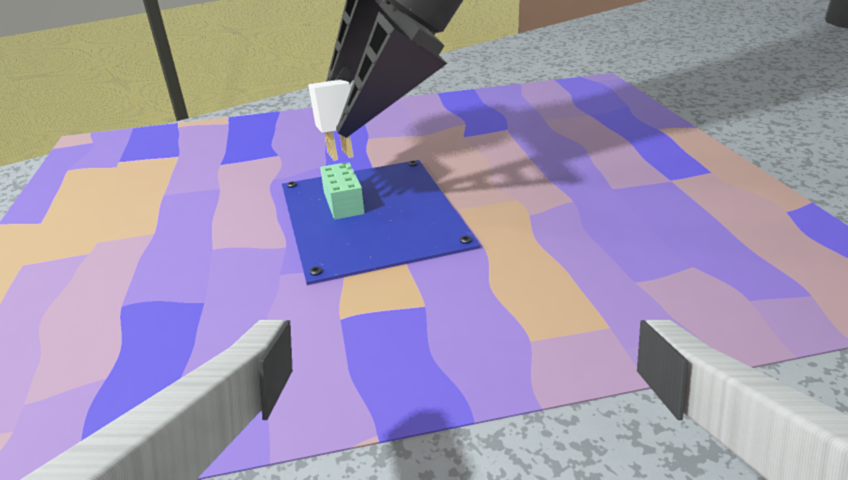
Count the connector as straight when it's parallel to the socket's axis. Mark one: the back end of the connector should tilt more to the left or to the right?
right
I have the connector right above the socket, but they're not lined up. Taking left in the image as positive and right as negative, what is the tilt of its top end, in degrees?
3°
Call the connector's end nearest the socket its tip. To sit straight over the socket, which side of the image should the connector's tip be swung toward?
Left
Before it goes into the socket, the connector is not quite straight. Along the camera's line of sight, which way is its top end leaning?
Away from the camera
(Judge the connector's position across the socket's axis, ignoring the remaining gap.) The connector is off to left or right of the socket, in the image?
Right
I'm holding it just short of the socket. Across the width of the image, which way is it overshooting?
To the right.
